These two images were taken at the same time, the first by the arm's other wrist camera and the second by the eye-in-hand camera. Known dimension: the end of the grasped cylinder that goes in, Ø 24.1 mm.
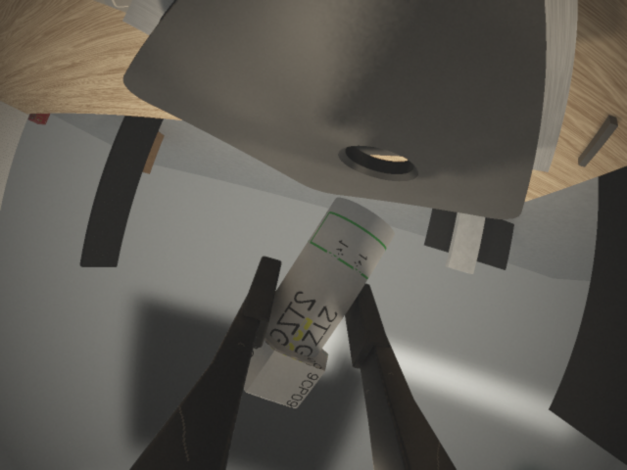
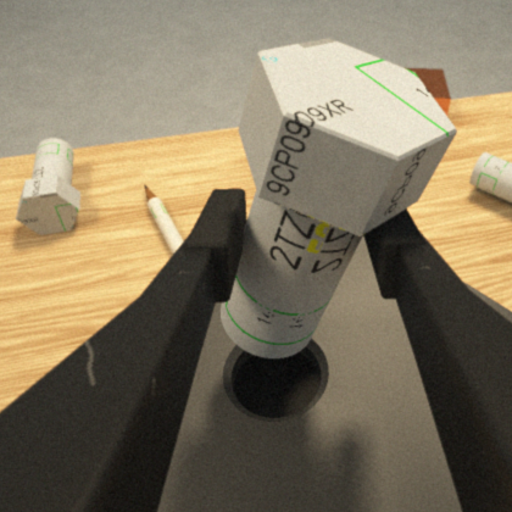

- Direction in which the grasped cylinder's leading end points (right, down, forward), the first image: [0.54, -0.84, 0.07]
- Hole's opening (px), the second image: (276, 371)
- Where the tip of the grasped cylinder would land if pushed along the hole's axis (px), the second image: (271, 356)
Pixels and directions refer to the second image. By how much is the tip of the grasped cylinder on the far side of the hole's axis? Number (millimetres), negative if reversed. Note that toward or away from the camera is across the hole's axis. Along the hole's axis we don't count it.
4.8
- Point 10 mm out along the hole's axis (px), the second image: (274, 350)
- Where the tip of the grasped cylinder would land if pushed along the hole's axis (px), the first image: (377, 170)
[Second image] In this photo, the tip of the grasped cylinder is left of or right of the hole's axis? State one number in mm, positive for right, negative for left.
-1.0
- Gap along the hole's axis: 18.0 mm
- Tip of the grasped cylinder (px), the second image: (268, 316)
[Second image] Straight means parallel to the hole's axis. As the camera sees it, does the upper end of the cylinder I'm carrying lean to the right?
Yes
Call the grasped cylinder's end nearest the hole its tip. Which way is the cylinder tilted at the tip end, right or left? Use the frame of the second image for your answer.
Left
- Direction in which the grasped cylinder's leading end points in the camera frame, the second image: [-0.29, 0.71, 0.64]
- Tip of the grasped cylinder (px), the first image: (364, 217)
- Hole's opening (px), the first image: (377, 165)
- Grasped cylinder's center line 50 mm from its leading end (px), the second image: (329, 163)
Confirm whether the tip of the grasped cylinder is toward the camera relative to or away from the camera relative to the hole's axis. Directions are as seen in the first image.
Away
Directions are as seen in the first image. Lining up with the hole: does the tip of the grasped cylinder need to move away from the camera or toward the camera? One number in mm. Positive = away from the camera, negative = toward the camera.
-4.9
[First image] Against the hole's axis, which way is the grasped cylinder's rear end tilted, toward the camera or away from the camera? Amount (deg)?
Toward, 4°
